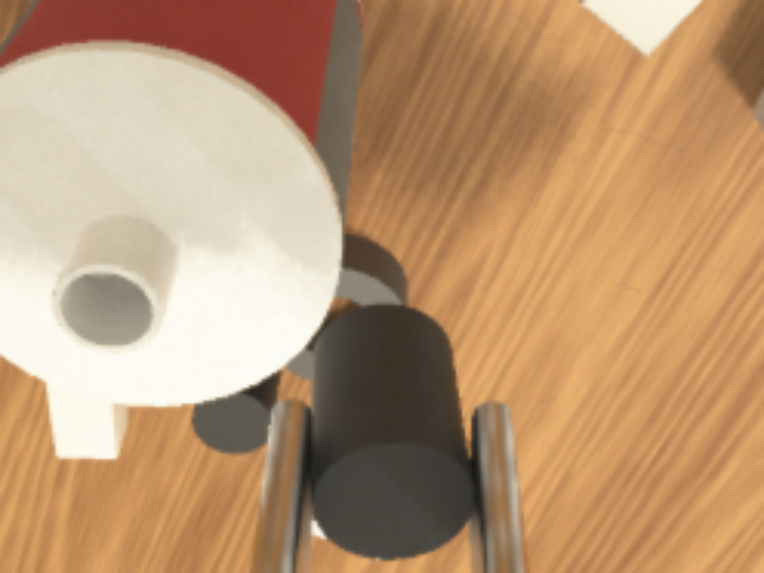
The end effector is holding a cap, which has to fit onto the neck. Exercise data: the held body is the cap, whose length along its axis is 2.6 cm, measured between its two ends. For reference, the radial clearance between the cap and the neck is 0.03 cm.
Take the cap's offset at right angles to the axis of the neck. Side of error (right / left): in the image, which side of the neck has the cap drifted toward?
Right
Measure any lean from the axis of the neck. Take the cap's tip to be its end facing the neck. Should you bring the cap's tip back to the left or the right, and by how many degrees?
The right, 4°
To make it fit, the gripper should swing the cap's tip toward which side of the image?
Right
